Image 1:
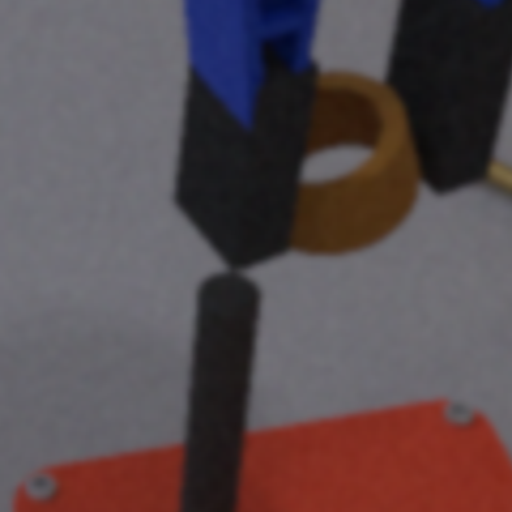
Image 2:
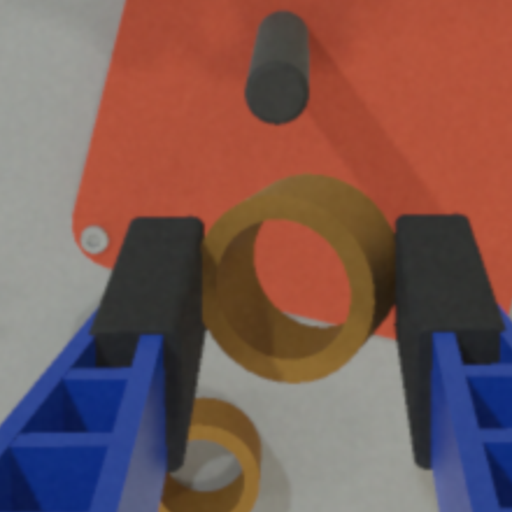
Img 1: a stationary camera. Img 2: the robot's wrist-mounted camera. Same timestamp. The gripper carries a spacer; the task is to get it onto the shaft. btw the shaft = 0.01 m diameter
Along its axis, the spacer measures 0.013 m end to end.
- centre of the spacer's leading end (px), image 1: (339, 193)
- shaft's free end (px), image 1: (230, 289)
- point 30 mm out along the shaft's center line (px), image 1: (245, 137)
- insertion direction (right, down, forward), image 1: [-0.06, 0.72, 0.70]
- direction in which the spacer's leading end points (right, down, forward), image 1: [0.25, 0.59, 0.77]
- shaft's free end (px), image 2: (276, 94)
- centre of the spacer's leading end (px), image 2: (316, 261)
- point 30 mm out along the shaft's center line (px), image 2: (272, 142)
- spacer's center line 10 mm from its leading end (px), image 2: (289, 283)
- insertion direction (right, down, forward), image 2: [-0.01, -0.13, 0.99]
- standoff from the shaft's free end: 29 mm
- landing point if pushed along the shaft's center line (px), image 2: (314, 197)
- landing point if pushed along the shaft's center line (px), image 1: (318, 341)
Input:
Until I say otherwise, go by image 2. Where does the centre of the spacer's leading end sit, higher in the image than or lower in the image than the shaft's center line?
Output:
lower
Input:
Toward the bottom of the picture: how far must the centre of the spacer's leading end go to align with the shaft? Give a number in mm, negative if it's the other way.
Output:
-16
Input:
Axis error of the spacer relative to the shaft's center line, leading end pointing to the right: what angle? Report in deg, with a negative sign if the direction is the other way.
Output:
19.5
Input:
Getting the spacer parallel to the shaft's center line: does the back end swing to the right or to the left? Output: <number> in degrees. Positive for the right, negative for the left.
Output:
19.5
